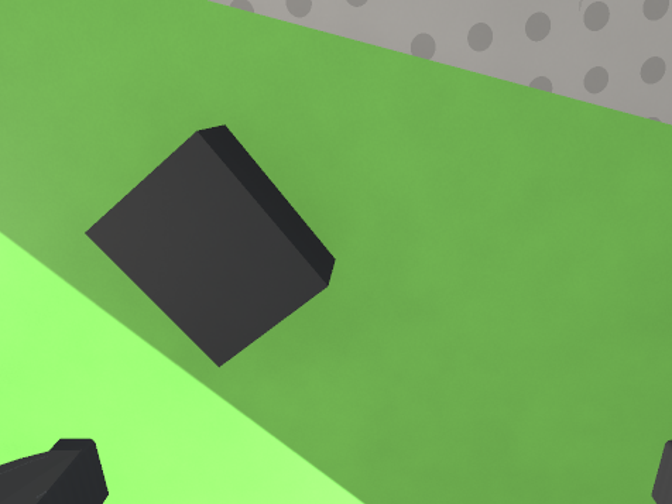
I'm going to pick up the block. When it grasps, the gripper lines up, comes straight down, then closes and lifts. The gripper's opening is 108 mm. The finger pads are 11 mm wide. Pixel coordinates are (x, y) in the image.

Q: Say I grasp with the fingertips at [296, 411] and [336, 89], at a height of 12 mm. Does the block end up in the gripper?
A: No
